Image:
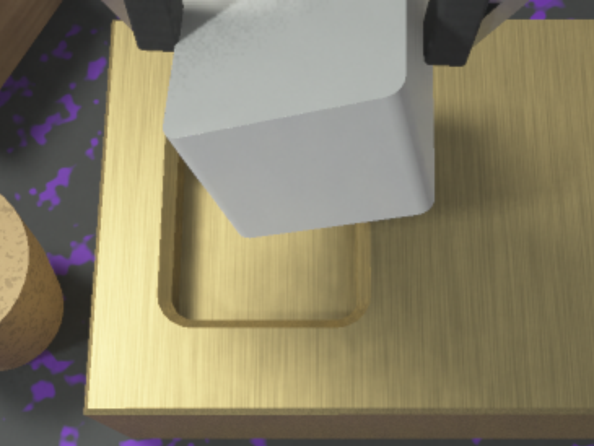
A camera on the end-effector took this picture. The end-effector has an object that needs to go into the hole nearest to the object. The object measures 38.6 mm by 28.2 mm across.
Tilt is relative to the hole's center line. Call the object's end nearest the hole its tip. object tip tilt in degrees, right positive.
17.1
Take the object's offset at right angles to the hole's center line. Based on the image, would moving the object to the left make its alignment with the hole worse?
No
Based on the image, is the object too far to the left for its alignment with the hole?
No
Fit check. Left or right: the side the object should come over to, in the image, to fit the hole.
Left
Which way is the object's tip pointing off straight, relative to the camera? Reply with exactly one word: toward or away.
toward
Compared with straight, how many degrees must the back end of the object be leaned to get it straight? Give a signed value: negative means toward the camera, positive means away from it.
-9.5°
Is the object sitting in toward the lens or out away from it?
out
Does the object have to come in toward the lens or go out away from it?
in
